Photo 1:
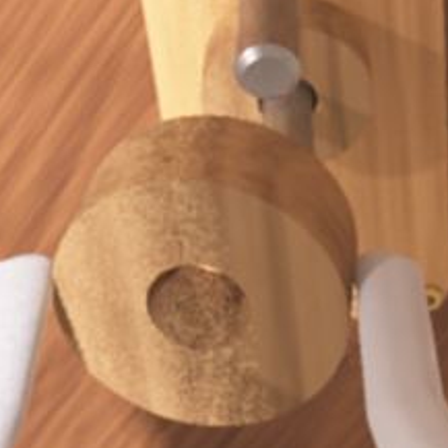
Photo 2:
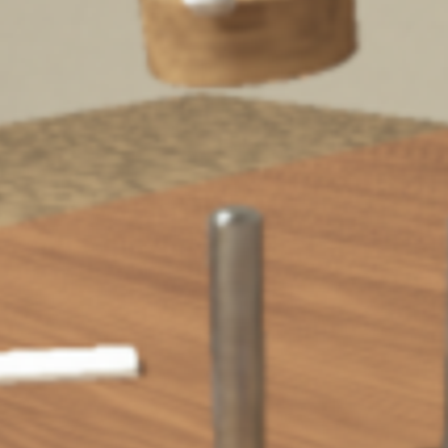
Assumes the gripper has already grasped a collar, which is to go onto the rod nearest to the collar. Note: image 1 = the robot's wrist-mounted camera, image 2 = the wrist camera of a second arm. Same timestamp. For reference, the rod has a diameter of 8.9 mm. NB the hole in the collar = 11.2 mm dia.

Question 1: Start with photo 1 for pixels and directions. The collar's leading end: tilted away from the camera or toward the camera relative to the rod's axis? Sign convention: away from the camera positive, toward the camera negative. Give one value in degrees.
4.2
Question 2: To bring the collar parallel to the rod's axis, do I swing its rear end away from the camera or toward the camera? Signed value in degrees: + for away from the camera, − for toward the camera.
4.2
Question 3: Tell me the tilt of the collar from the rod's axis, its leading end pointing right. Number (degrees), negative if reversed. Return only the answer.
8.7
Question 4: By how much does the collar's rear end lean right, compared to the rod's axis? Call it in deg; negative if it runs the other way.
-8.7
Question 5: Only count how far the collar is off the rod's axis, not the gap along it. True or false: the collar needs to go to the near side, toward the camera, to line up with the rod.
True
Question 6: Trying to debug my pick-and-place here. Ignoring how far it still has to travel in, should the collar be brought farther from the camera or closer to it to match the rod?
Closer
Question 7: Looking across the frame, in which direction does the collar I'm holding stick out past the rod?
To the left.
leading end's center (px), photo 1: [220, 232]
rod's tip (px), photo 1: [267, 77]
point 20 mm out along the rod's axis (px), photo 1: [267, 177]
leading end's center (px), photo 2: [253, 58]
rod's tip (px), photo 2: [235, 210]
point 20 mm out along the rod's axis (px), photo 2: [233, 84]
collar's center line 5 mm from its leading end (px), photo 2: [250, 26]
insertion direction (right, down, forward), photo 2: [-0.01, 0.96, 0.26]
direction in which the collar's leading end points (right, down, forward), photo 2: [0.08, 0.91, 0.40]
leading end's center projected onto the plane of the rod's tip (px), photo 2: [254, 218]
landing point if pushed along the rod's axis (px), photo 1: [227, 102]
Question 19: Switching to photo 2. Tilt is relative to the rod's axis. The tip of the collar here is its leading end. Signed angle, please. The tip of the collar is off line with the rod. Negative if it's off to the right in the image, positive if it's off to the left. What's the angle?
-5.8°
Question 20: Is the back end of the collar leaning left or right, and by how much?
Left, 5.8°
